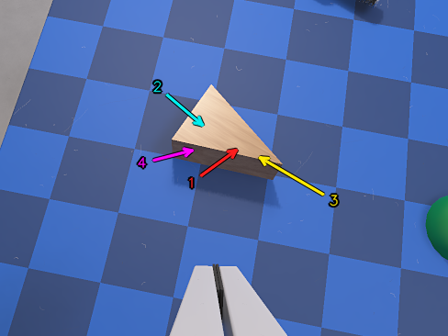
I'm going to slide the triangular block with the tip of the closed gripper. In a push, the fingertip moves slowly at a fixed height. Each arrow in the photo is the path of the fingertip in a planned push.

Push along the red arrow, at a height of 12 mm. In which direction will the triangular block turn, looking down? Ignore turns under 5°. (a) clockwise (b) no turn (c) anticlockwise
c
